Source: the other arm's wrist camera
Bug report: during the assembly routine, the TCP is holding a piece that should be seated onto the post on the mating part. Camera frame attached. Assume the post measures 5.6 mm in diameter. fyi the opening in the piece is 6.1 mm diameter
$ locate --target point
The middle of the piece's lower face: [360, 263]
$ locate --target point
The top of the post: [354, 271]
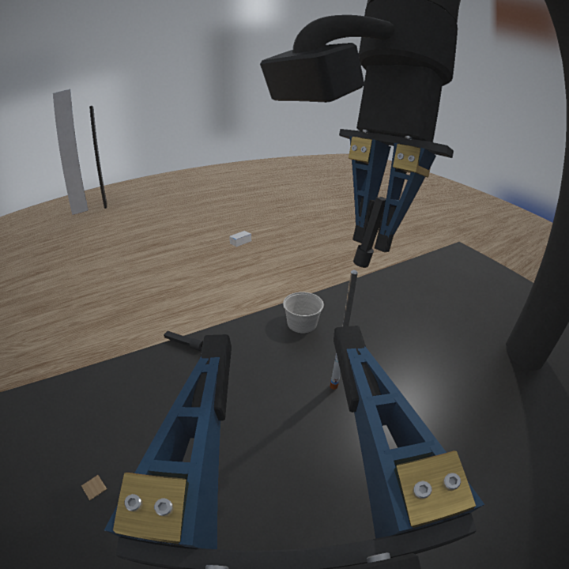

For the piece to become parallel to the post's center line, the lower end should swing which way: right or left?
Right
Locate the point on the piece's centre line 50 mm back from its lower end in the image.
[380, 204]
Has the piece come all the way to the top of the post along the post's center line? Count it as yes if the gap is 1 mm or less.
No
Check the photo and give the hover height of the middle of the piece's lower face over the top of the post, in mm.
6.4 mm
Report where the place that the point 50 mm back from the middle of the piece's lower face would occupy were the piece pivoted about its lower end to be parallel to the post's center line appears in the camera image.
[369, 201]
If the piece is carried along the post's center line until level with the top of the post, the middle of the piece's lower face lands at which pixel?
[359, 270]
